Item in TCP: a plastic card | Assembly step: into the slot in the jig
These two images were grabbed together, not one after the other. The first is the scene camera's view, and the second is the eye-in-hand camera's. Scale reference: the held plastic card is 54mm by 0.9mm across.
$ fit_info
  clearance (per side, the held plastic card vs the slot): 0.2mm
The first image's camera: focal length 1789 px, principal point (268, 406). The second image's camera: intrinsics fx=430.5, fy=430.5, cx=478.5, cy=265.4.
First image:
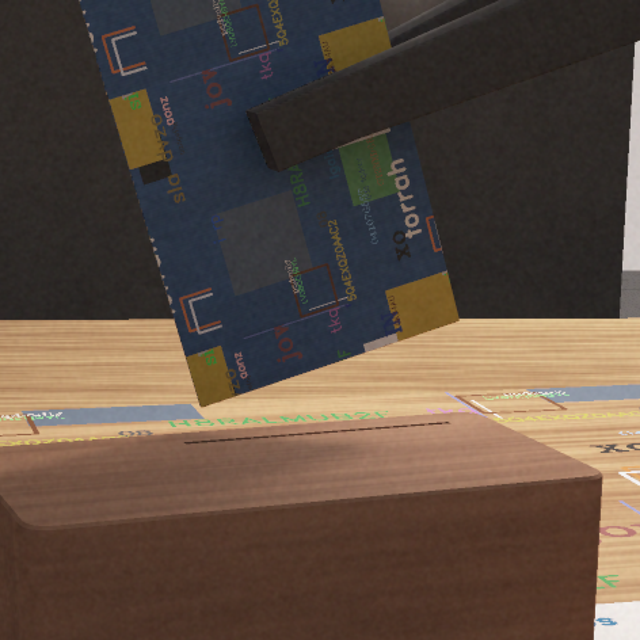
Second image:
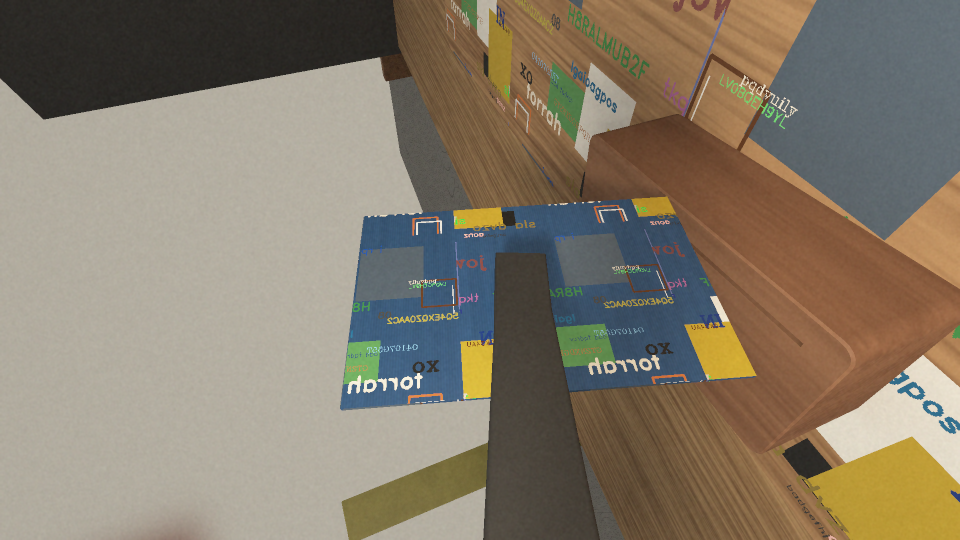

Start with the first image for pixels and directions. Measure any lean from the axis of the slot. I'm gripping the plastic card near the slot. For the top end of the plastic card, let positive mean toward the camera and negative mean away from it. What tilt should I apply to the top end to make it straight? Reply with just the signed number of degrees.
-5
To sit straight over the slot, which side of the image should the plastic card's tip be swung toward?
Left
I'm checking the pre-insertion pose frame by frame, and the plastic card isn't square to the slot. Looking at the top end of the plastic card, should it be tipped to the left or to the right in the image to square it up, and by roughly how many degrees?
To the right, about 16°
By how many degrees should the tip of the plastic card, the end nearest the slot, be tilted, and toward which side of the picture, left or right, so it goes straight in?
16° to the left
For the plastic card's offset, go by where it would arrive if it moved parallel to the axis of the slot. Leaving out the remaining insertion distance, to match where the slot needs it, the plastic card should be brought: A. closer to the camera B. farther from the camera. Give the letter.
A
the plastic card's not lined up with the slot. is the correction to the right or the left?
to the left
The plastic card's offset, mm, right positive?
1.8 mm
